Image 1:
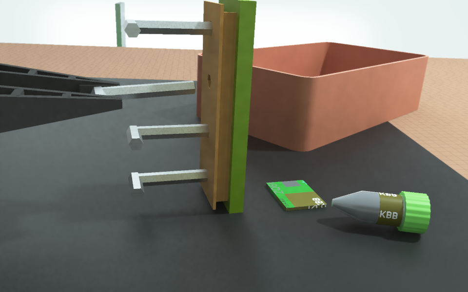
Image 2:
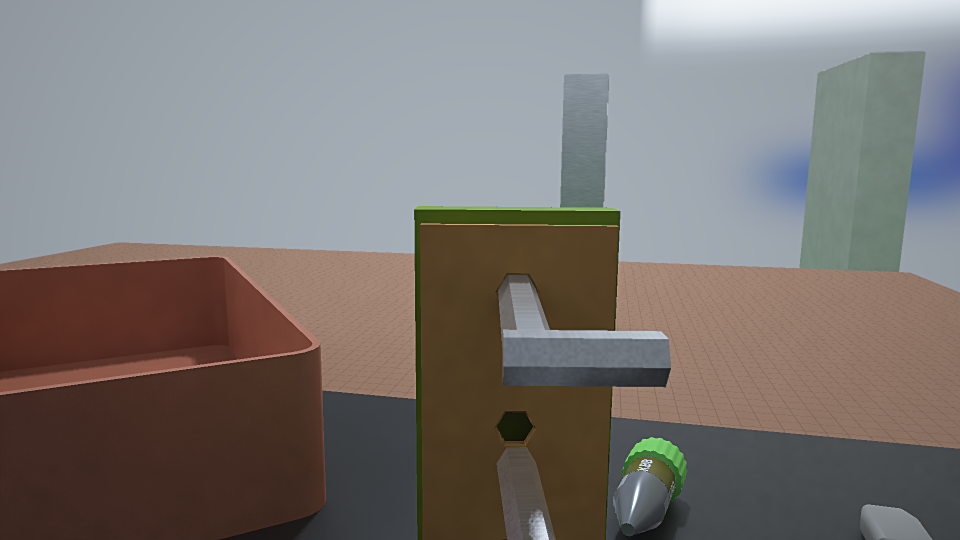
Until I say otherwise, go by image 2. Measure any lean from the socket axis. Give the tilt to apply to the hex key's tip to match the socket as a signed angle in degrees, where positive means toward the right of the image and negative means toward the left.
+3.1°

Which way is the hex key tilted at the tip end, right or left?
Left

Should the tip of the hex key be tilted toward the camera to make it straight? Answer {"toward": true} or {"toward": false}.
{"toward": false}

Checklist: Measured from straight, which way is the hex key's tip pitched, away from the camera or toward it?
The tip is pitched 3.1° toward the camera.

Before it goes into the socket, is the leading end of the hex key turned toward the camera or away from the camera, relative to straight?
toward

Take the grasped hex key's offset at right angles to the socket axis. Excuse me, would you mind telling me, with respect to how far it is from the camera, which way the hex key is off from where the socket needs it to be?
Too far from the camera

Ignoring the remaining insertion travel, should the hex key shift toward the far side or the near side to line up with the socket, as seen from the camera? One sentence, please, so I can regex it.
It should shift toward the near side.

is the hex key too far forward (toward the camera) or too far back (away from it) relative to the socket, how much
too far back, 2.8 mm
